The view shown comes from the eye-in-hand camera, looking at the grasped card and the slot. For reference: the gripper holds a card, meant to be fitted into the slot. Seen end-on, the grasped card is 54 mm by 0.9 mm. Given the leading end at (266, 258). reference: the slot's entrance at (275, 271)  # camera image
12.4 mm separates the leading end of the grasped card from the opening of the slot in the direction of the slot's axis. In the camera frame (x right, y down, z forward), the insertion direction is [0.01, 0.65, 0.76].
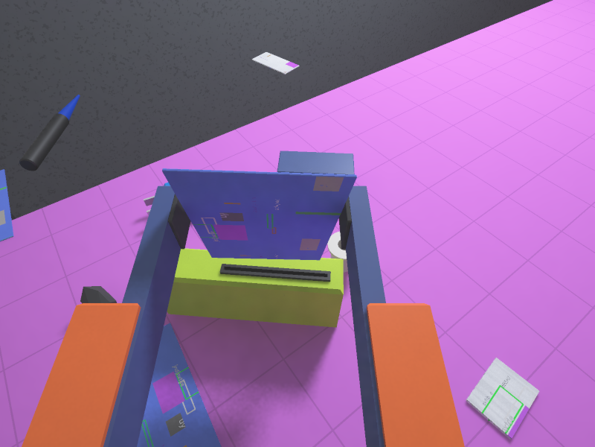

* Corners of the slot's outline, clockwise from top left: (224, 266), (327, 273), (326, 277), (223, 269)
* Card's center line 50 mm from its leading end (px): (263, 221)
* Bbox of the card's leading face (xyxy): [214, 256, 317, 260]
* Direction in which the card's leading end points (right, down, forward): [-0.05, 0.37, 0.93]
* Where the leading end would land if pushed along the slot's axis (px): (267, 271)
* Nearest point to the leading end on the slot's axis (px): (274, 258)

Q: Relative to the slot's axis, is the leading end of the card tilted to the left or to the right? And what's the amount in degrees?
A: Left, 1°

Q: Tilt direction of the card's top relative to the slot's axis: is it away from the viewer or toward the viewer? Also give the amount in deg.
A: Toward, 19°

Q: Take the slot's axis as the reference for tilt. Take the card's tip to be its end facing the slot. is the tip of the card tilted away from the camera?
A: yes

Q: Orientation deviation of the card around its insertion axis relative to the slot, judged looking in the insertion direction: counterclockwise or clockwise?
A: counterclockwise

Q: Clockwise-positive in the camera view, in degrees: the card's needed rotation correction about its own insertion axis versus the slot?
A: 5°
